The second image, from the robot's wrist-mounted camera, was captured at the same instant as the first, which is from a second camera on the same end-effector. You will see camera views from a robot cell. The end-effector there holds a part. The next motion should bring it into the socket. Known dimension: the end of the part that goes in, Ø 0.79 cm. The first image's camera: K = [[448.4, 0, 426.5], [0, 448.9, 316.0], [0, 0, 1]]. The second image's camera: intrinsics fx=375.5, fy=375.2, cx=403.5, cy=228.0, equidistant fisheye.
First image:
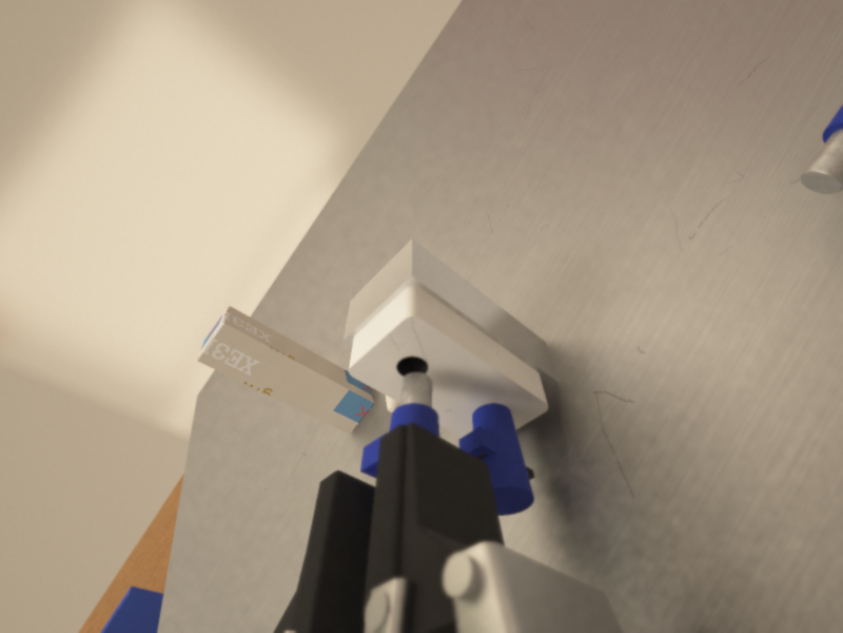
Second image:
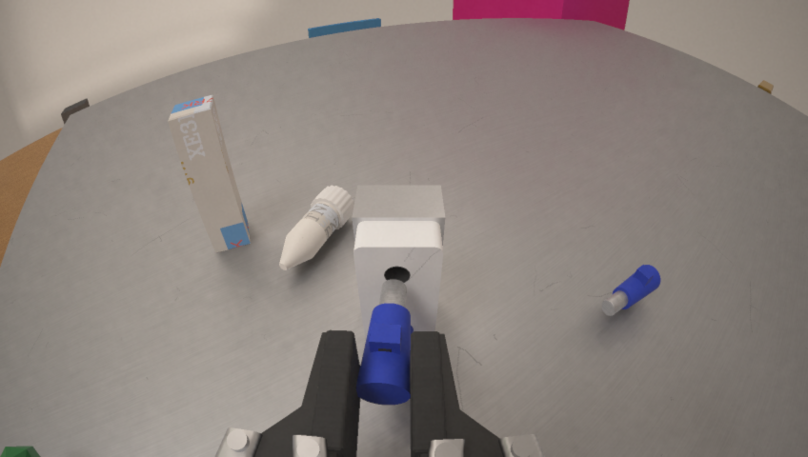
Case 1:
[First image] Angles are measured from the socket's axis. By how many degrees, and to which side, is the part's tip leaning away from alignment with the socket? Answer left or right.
2 degrees, right
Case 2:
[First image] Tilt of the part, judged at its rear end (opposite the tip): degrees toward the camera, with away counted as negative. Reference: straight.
-3°
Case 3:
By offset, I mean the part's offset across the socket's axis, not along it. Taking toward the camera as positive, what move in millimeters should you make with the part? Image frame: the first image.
2 mm
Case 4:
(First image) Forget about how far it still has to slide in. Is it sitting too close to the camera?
No
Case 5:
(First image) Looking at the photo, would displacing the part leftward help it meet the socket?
Yes
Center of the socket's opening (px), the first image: (412,367)
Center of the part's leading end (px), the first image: (417,381)
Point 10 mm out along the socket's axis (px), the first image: (412,398)
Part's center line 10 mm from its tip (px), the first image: (415,414)
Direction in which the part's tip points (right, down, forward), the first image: [0.02, -0.68, 0.74]
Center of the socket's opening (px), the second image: (397,275)
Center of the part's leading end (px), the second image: (394,287)
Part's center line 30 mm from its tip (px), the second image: (384,373)
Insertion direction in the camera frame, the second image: [0.00, -0.65, 0.76]
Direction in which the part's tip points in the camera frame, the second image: [0.07, -0.65, 0.76]
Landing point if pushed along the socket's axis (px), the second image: (394,280)
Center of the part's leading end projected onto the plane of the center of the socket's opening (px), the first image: (416,373)
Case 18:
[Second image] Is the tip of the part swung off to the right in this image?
Yes.
